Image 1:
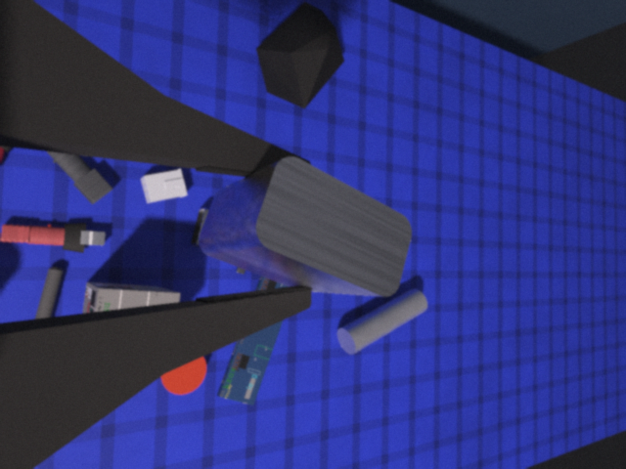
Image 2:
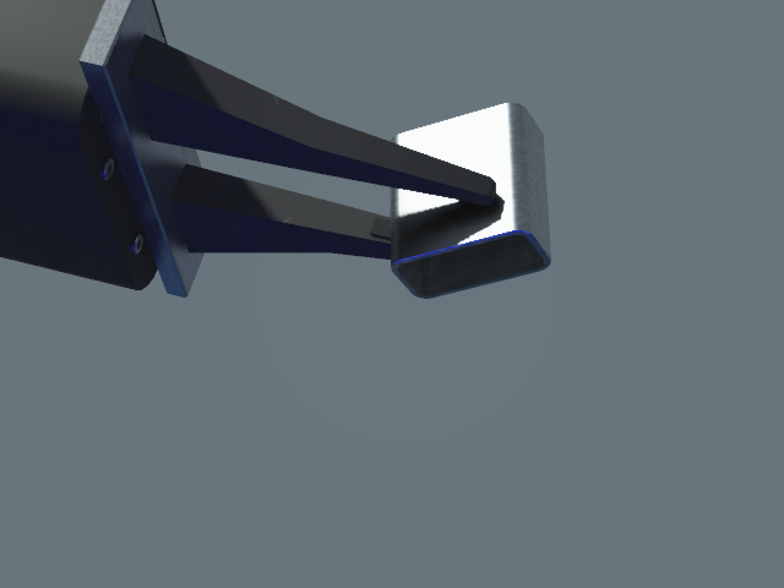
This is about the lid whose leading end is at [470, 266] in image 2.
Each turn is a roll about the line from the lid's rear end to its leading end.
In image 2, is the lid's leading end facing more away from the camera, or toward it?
Toward

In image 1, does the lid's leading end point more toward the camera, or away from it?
Away

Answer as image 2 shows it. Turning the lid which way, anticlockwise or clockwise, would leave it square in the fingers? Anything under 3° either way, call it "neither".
Clockwise
